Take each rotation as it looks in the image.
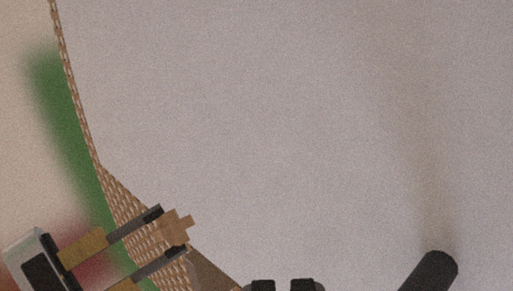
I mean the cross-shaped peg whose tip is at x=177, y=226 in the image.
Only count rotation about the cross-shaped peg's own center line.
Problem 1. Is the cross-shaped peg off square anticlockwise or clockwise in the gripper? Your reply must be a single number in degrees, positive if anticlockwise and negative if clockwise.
-6

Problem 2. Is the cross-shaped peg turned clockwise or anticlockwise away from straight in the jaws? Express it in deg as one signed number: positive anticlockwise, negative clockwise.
-6
